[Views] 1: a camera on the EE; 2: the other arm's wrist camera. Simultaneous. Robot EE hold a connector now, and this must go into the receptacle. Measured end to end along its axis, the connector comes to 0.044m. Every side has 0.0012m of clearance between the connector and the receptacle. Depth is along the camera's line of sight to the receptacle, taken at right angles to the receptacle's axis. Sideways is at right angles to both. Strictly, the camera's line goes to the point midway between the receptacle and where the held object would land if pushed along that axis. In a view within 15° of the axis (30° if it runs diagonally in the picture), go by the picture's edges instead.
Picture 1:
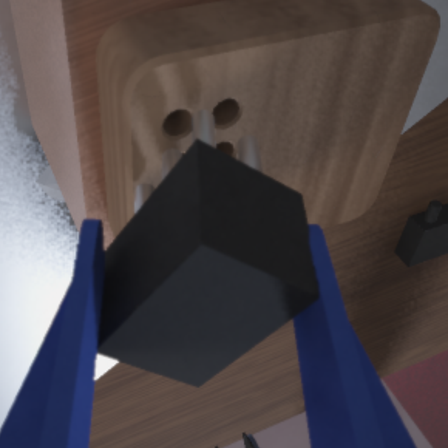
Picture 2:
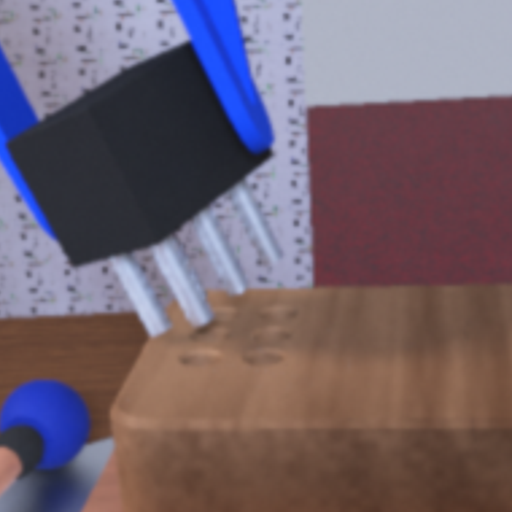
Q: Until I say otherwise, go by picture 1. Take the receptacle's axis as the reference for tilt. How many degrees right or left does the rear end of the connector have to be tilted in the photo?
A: 20° right.

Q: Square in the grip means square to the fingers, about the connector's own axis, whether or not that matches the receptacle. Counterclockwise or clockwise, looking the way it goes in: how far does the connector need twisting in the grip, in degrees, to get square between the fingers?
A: counterclockwise, 31 degrees

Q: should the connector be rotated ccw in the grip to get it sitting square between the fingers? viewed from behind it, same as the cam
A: yes

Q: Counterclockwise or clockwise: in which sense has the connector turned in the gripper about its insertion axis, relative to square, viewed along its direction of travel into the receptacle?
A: Clockwise

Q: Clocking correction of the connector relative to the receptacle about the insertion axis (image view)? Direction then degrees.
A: CCW 31 deg

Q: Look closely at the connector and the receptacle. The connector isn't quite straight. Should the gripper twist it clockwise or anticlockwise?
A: anticlockwise

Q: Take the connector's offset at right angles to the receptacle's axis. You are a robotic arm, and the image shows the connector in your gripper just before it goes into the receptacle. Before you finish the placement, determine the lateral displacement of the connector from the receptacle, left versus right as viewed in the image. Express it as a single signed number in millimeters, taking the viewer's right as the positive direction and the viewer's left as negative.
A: -2.0 mm

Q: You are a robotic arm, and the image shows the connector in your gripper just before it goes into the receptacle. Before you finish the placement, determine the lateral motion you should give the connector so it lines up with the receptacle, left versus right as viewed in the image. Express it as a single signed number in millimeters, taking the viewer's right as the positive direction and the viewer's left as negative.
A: +2.0 mm

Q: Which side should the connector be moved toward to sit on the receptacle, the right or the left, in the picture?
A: right

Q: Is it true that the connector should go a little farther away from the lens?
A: Yes

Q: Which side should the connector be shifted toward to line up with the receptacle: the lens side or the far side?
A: the far side

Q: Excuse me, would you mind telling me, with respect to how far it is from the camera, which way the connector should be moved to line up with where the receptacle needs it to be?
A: Farther from the camera
